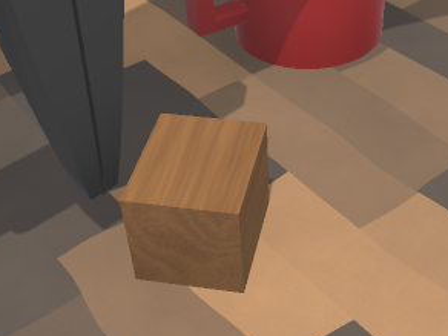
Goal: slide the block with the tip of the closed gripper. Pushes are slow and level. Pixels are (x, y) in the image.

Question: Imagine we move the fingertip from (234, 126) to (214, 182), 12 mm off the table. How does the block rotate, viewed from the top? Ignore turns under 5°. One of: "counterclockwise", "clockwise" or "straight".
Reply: straight
